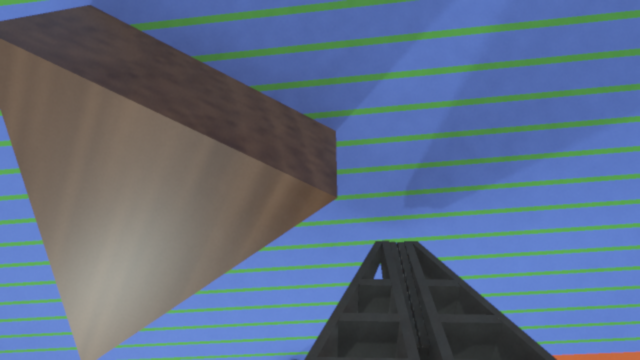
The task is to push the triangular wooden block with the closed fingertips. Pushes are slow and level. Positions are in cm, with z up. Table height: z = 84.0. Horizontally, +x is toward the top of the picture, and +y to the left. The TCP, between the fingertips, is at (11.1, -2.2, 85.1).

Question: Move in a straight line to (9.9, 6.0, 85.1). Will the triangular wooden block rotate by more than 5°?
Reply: Yes.

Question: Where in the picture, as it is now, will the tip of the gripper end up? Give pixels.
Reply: (110, 277)

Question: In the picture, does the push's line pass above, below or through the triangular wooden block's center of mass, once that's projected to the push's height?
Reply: Below it

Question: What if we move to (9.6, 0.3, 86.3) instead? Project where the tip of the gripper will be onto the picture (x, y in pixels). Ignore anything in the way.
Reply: (303, 320)

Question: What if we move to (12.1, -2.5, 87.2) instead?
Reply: (427, 277)

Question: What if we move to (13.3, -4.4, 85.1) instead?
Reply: (496, 183)

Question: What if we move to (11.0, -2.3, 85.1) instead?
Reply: (400, 255)
